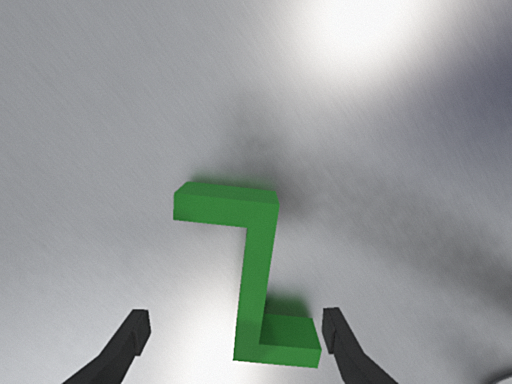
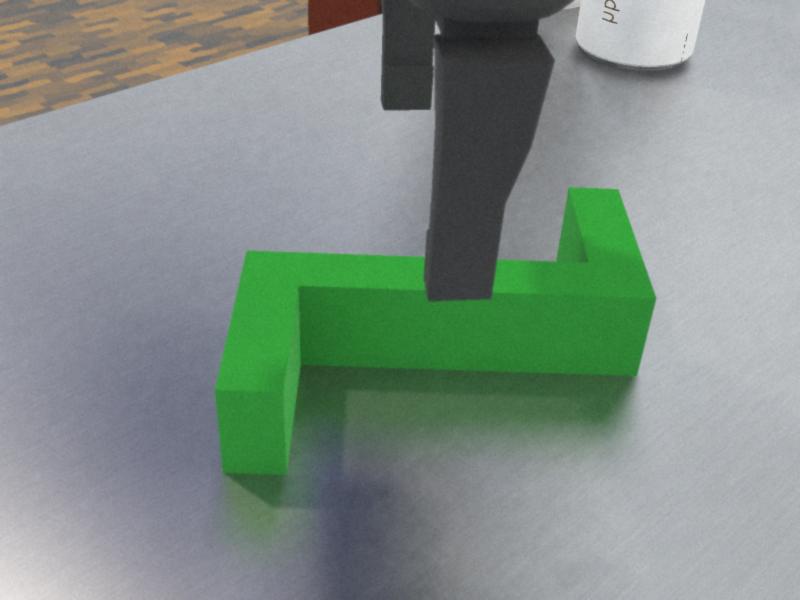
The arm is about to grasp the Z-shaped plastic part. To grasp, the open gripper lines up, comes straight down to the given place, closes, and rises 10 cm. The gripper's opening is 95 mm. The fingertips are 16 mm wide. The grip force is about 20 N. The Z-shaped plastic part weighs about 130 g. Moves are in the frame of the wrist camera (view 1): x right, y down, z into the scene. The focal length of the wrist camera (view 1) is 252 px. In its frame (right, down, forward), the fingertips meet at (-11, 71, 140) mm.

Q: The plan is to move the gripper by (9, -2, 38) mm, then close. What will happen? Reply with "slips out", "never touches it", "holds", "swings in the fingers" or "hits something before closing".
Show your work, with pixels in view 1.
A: Open fingertips: (186, 291) and (321, 290)
Their height above the table: 35 mm
Way in: clear.
Between the pads: nothing. They close 3 mm short of it.
Answer: never touches it

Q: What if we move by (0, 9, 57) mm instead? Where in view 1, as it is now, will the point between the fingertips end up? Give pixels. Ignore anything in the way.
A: (242, 295)

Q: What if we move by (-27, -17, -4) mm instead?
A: (186, 291)

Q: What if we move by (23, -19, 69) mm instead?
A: (270, 254)

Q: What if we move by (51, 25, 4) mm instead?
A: (325, 360)

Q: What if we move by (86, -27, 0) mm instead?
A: (391, 271)

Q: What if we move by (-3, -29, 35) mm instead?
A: (236, 252)
